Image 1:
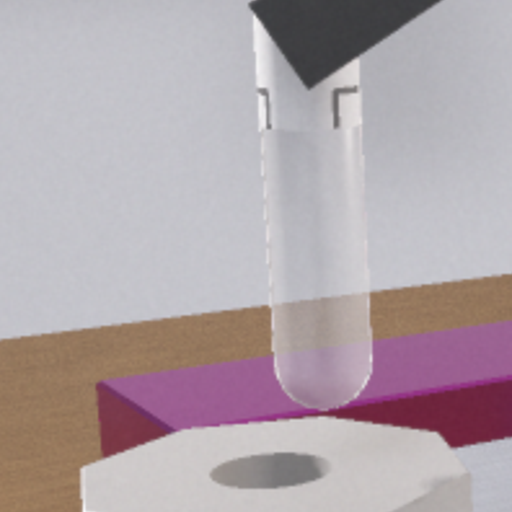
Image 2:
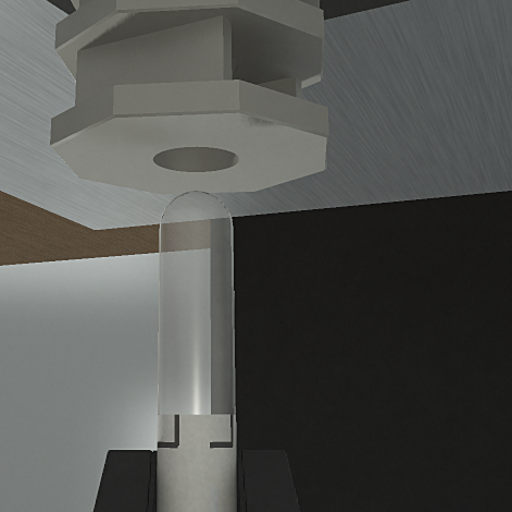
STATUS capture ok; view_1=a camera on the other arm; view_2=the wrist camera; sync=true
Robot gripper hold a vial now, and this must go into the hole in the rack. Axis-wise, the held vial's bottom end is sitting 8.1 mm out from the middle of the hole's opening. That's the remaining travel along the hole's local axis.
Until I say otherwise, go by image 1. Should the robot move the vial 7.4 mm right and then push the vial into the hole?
Not yet. That move goes the wrong way. Move the vial 7.4 mm left. Then push it straight in.
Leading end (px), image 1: [325, 406]
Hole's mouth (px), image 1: [271, 470]
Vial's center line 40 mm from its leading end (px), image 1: [309, 97]
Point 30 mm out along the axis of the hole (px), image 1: [258, 243]
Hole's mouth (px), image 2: [196, 160]
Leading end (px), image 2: [196, 192]
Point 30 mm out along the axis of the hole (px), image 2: [196, 326]
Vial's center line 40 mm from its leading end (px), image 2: [196, 437]
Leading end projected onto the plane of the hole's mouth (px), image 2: [196, 147]
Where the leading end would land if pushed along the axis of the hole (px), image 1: [328, 466]
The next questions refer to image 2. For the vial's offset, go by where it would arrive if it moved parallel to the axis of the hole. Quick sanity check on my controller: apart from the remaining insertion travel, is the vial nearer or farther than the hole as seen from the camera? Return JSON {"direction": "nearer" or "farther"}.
{"direction": "nearer"}
